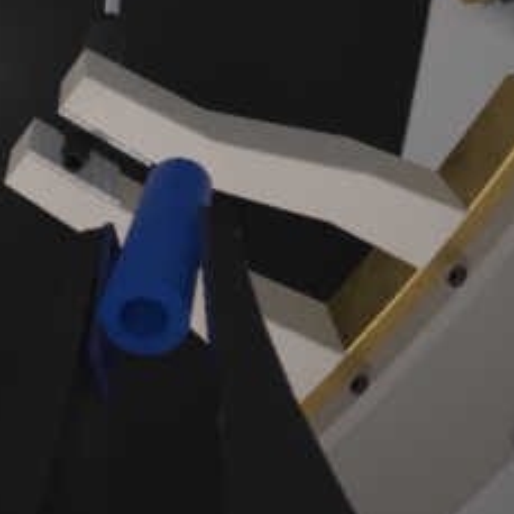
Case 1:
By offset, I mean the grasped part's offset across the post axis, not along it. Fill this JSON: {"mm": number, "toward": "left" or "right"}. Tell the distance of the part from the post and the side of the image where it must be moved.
{"mm": 19.6, "toward": "left"}
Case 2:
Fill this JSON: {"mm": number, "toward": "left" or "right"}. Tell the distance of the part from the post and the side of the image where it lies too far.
{"mm": 19.6, "toward": "right"}
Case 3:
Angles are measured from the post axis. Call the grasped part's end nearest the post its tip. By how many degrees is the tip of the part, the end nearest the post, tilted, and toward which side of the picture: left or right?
6° to the right
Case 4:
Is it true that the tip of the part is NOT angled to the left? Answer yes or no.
yes
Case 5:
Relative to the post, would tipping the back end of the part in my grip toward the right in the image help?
Yes
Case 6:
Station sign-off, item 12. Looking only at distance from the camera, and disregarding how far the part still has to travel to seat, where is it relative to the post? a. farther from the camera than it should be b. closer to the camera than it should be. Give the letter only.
b
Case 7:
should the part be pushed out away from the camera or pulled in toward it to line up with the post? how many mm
pushed out away from the camera, 3.3 mm
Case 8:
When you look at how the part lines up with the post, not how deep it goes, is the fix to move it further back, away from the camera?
Yes
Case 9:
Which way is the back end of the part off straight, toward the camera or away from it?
Toward the camera, by 4°.
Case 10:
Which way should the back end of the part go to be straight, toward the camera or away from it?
Away from the camera, by 4°.
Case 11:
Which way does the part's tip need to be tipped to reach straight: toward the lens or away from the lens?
Toward the lens, by 4°.
